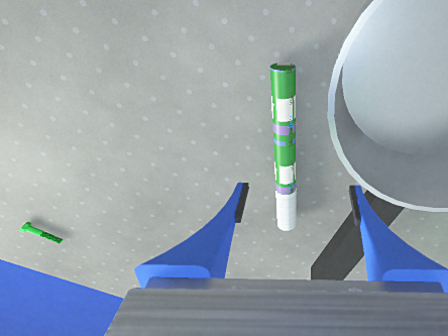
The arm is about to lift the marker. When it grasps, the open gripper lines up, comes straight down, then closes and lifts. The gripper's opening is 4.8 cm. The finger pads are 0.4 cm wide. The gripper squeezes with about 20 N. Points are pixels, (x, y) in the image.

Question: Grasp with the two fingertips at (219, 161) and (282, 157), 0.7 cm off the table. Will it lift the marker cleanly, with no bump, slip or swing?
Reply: No.
